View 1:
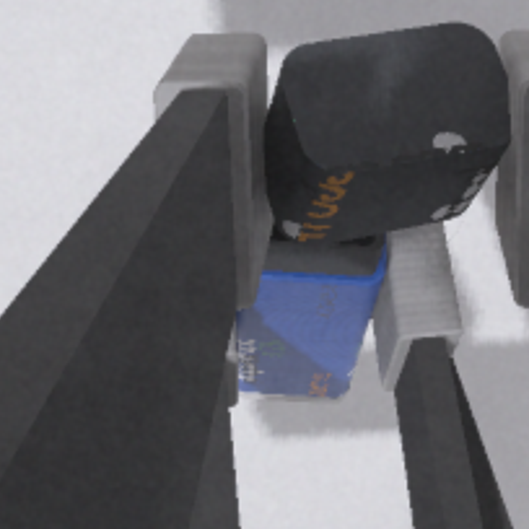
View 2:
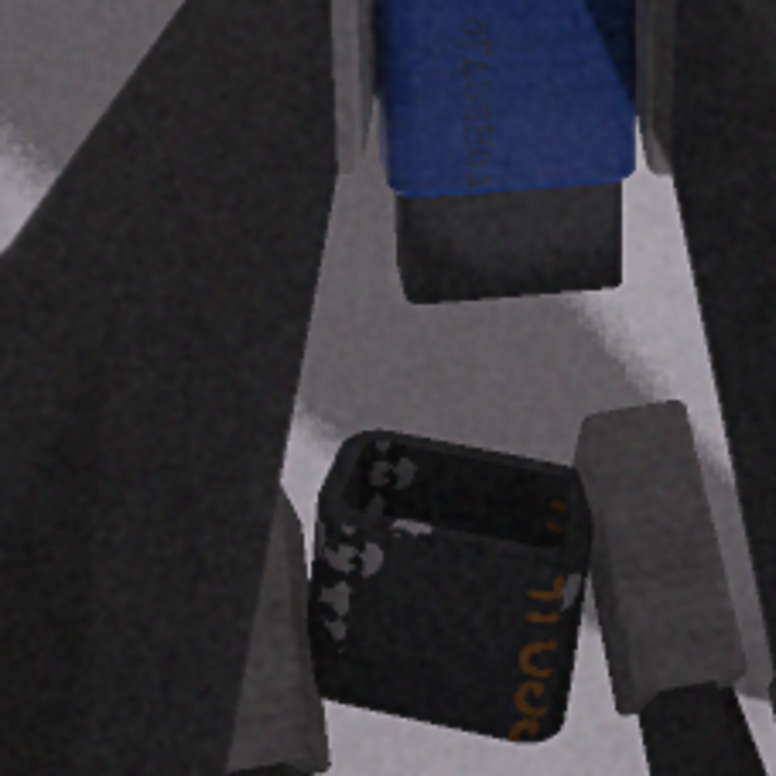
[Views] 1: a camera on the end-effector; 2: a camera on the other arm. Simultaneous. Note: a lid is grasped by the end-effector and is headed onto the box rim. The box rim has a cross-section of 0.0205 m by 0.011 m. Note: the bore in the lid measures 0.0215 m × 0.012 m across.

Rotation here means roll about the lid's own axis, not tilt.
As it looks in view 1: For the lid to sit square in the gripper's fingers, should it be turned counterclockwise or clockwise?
clockwise
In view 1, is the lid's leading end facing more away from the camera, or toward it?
away
